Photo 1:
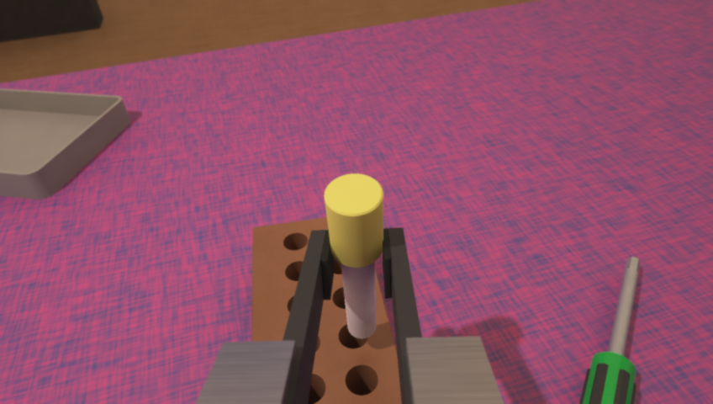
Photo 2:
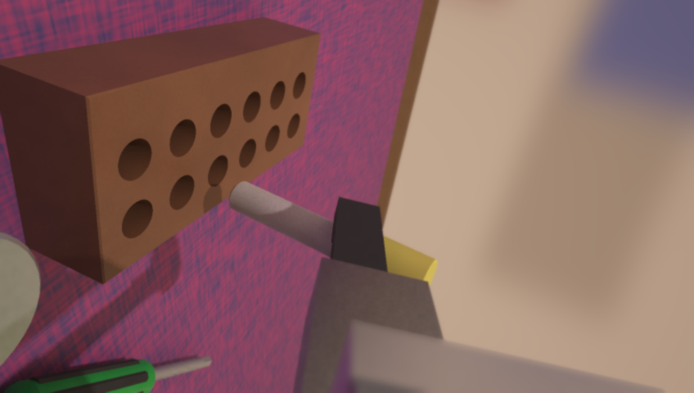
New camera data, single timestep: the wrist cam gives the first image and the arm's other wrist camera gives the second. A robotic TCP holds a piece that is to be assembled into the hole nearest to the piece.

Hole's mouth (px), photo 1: [353, 335]
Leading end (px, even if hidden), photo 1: [362, 327]
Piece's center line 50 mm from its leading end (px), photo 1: [357, 250]
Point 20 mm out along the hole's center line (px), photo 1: [351, 305]
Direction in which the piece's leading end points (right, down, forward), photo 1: [0.04, 0.69, 0.73]
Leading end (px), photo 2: [236, 194]
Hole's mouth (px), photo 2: [218, 171]
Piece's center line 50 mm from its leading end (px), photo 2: [353, 249]
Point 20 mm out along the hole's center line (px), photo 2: [263, 188]
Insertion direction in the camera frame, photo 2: [-0.91, -0.34, 0.24]
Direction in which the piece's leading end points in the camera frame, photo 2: [-0.86, -0.37, 0.34]
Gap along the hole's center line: 12.0 mm
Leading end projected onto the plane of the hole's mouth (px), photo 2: [209, 183]
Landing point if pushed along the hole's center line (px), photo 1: [363, 344]

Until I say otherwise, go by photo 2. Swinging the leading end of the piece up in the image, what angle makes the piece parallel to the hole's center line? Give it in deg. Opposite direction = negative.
-3

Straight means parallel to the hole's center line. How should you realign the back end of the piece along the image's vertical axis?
Tilt it up

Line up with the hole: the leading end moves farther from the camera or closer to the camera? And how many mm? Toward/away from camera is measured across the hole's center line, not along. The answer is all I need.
Farther, 2.4 mm

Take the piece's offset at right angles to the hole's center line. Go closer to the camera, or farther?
Farther.

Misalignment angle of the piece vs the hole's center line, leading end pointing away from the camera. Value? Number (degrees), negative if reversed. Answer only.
6

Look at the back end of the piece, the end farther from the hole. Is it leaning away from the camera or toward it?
Toward it

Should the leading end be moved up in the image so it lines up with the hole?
Yes

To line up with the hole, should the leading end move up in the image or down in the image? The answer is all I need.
Up
